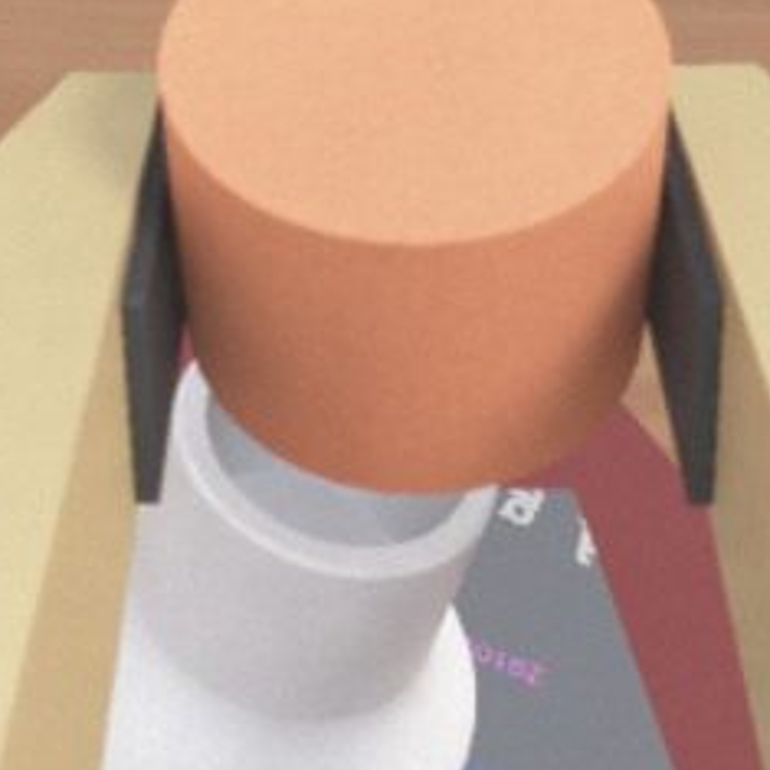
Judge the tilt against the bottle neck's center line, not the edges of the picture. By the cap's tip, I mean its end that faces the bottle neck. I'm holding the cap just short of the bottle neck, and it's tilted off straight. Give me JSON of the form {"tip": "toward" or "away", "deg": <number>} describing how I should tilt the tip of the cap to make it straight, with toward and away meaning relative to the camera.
{"tip": "toward", "deg": 10}
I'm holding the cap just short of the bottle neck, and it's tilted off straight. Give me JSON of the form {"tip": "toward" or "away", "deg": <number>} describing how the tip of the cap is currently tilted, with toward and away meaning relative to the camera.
{"tip": "away", "deg": 10}
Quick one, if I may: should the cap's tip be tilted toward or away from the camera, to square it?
Toward
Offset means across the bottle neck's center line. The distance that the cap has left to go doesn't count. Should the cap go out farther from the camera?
Yes
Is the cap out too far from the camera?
No
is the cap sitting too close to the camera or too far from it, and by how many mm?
too close to the camera, 5.0 mm
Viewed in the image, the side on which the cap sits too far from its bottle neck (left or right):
Right
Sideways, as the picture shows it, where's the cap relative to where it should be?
Too far right
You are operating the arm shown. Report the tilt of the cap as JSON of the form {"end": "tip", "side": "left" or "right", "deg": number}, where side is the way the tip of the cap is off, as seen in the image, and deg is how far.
{"end": "tip", "side": "right", "deg": 13}
